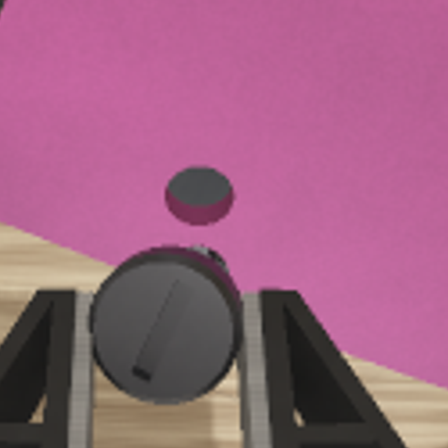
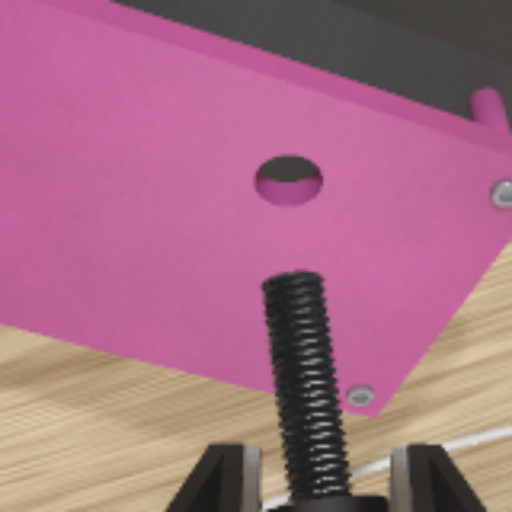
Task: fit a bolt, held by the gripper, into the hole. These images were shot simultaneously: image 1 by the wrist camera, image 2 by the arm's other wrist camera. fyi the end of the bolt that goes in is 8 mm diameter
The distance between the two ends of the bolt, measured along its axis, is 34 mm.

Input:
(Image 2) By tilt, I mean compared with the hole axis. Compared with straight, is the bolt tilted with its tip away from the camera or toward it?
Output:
It's tilted with its tip toward the camera.

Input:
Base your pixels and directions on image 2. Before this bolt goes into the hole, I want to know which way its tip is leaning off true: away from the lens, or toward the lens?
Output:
Toward the lens

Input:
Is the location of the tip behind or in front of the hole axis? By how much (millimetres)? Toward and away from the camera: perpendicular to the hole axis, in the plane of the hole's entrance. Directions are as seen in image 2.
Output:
0 mm
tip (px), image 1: (198, 276)
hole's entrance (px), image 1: (199, 196)
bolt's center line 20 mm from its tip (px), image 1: (179, 305)
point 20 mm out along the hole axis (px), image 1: (197, 281)
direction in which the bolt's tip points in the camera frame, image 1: [0.13, 0.01, 0.99]
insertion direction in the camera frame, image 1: [0.03, -0.41, 0.91]
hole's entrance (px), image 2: (288, 181)
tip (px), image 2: (291, 281)
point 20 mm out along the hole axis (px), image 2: (292, 289)
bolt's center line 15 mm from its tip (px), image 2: (307, 399)
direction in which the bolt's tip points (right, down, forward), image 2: [-0.13, -0.92, 0.36]
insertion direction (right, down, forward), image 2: [-0.04, -0.69, 0.73]
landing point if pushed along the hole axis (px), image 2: (288, 180)
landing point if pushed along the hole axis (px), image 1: (199, 197)
